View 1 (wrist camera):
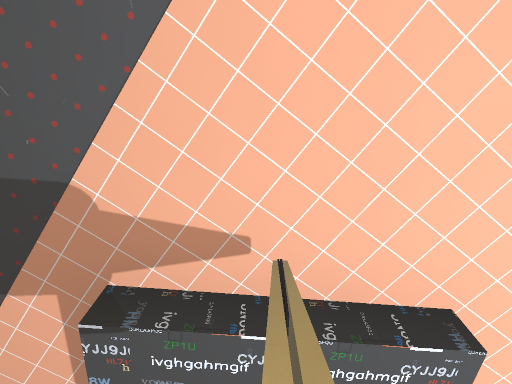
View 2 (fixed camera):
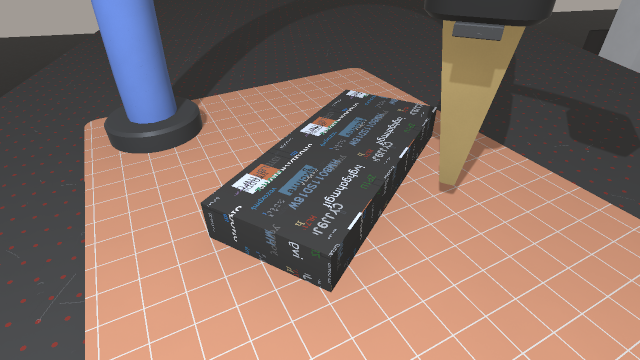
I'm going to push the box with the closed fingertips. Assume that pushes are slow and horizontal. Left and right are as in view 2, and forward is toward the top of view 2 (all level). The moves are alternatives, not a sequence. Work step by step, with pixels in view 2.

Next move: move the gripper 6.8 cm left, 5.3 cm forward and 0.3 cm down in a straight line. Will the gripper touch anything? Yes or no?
Path of the gripper's tip: (447, 181) to (347, 148)
Height above the table: 2.1 cm to 1.8 cm
After 3.0 cm, a finger hits the box at (404, 152).
Answer: Yes

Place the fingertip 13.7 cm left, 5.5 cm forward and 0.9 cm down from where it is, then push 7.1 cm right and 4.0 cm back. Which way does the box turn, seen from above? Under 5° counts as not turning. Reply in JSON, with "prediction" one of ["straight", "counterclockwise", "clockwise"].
Center of mass: (340, 162)
Path: (267, 154) to (353, 180)
Looking along the push, its line passes 1.3 cm right of the center of mass.
Pushing on the right turns it counterclockwise.
Answer: {"prediction": "counterclockwise"}

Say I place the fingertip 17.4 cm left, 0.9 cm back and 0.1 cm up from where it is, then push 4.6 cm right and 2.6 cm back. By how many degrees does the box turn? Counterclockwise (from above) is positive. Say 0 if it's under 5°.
Center of mass: (340, 162)
Path: (202, 191) to (264, 215)
Looking along the push, its line passes 8.8 cm right of the center of mass.
Pushing on the right turns it counterclockwise.
Answer: 16

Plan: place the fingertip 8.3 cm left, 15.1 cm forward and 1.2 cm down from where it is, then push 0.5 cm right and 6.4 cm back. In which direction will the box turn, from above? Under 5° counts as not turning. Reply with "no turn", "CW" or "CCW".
Center of mass: (340, 162)
Path: (328, 108) to (334, 137)
Looking along the push, its line passes 0.1 cm left of the center of mass.
The fingertip meets that side 56° from head-on, so it slides along it, and the force ends up left of the center of mass.
That turns it clockwise.
Answer: CW

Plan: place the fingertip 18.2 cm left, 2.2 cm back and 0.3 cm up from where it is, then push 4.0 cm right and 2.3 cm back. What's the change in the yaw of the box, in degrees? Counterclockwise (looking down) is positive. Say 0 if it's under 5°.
Center of mass: (340, 162)
Path: (186, 200) to (239, 222)
Looking along the push, its line passes 10.2 cm right of the center of mass.
Pushing on the right turns it counterclockwise.
Answer: 12

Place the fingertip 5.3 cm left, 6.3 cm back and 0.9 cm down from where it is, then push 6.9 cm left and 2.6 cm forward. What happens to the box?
Center of mass: (340, 162)
Path: (384, 257) to (274, 228)
Looking along the push, its line passes 8.4 cm left of the center of mass.
Pushing on the left turns it clockwise.
Answer: It slides, and turns clockwise by about 25° (seen from above).
